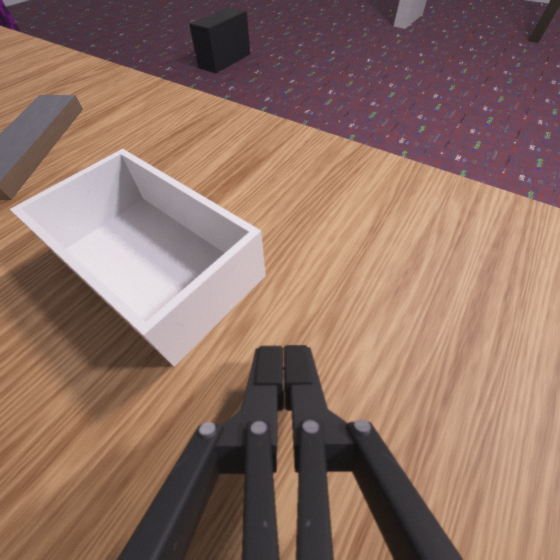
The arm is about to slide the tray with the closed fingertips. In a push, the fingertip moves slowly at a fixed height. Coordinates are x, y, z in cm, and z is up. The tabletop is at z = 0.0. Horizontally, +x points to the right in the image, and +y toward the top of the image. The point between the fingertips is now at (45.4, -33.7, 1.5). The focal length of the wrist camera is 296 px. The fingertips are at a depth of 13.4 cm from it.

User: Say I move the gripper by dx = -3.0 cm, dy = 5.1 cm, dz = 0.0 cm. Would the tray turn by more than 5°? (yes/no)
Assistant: yes

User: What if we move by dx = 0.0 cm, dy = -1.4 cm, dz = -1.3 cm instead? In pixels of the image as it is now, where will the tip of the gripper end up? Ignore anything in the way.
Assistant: (283, 397)

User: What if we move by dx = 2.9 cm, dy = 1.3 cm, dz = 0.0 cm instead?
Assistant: (343, 331)
